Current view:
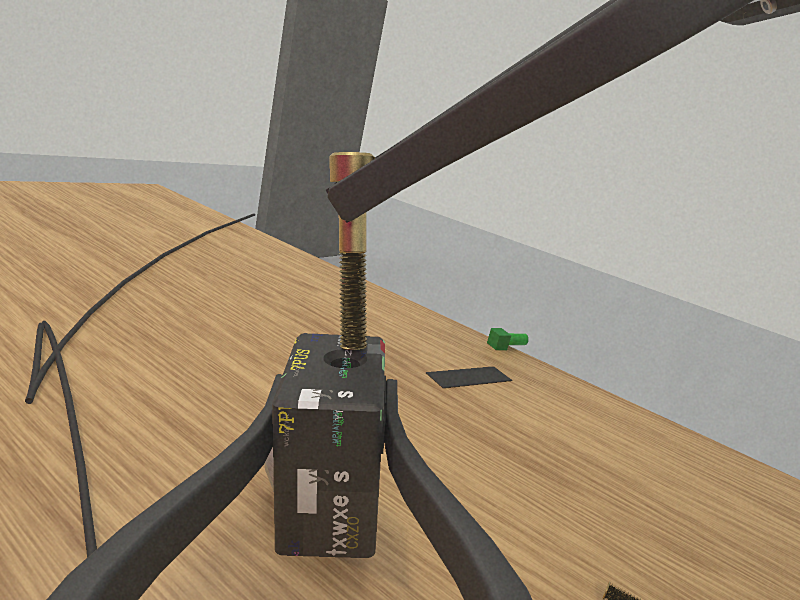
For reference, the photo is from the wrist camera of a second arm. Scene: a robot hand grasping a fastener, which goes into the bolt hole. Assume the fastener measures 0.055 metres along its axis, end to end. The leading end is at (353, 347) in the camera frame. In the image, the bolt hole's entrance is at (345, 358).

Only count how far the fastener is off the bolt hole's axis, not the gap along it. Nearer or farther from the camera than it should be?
farther
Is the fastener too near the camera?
No
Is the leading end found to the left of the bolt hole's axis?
no
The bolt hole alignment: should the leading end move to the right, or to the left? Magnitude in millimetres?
left, 2.2 mm
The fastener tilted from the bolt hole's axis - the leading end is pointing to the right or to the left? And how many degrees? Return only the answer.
right, 2 deg
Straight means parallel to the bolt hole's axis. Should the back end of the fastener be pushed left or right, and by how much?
Right, 2°
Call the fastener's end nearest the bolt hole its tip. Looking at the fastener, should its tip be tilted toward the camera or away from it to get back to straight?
away
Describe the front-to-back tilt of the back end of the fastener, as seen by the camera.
Leaning away from the camera
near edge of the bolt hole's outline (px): (344, 365)
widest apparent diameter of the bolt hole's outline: 30 px
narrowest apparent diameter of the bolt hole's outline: 13 px
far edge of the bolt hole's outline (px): (345, 351)
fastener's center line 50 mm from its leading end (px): (352, 170)
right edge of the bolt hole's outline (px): (360, 358)
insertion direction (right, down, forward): [-0.06, 0.94, 0.34]
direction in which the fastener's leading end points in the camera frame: [-0.01, 0.99, 0.16]
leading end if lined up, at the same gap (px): (345, 355)
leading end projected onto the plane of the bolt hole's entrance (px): (353, 349)
